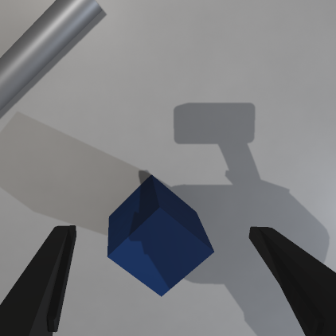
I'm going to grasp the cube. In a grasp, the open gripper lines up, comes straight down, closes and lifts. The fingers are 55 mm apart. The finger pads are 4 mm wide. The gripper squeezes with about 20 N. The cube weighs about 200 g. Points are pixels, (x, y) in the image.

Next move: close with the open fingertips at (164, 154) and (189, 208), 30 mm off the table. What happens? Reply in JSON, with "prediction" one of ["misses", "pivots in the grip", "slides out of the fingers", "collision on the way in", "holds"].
{"prediction": "collision on the way in"}
